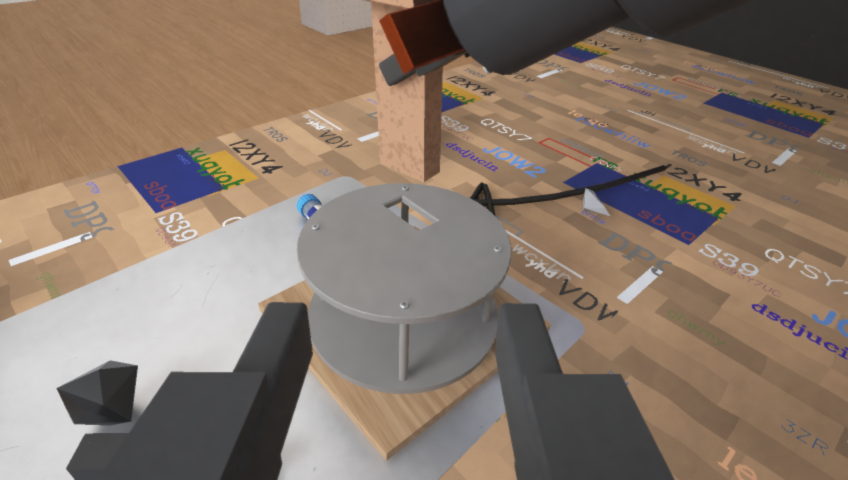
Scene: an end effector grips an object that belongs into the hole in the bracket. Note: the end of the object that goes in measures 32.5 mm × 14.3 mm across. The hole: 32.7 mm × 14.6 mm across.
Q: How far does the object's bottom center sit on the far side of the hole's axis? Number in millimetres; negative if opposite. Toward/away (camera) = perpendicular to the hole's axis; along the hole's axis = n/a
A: 1

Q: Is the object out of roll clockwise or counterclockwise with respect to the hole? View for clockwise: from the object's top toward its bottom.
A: Counterclockwise

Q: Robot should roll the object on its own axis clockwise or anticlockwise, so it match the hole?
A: clockwise

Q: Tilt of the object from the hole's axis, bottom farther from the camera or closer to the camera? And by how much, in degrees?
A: Closer, 0.8°

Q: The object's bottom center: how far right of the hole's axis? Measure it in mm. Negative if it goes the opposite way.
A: -1

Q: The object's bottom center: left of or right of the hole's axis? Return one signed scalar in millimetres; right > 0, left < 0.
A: -1

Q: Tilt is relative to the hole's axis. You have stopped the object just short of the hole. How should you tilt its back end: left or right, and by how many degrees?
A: Right, 1.9°

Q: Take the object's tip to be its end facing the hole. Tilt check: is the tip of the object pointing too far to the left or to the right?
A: right
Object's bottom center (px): (409, 168)
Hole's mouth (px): (410, 212)
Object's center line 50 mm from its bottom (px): (408, 81)
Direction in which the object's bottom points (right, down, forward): [-0.01, 0.79, 0.61]
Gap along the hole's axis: 30 mm
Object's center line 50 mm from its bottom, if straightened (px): (411, 81)
